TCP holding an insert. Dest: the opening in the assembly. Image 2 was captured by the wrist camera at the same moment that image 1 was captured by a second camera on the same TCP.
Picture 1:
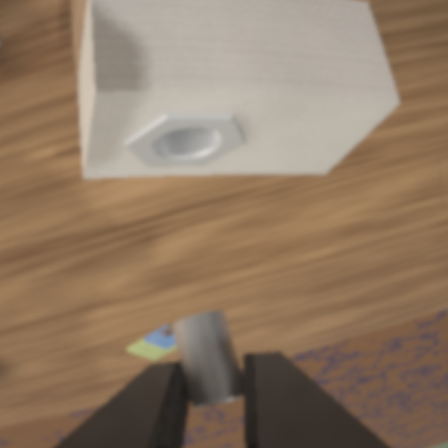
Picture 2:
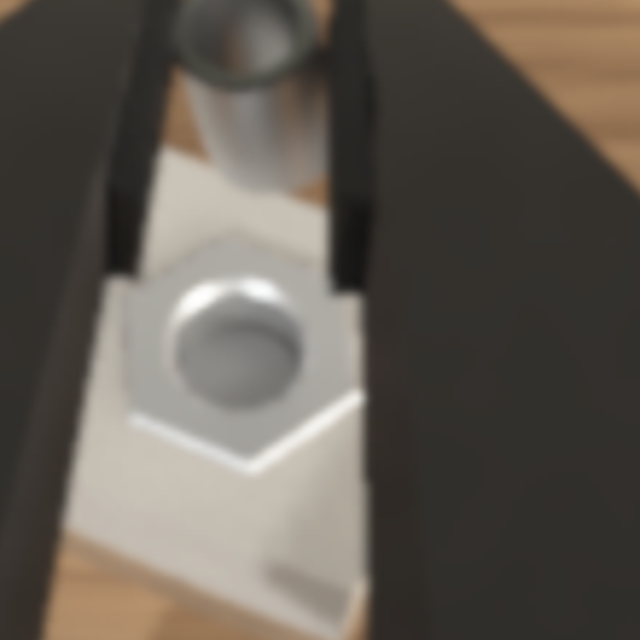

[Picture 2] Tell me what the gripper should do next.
Swing the insert's rear end 8° to the right, pivoting on its tip. Shift the insert 3 mm to the left and 4 mm toward the viewer. Then slide it straight in.
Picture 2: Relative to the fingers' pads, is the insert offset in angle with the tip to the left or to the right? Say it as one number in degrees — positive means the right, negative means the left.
10
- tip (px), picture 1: (198,319)
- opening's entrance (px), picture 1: (187,144)
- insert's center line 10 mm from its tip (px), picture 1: (212,371)
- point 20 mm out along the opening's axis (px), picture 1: (200,241)
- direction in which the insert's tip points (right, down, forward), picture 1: [-0.26, -0.93, 0.25]
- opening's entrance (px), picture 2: (238,347)
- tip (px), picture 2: (273,136)
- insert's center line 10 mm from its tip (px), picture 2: (255,69)
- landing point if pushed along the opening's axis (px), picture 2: (268,310)
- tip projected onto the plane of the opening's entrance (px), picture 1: (177,155)
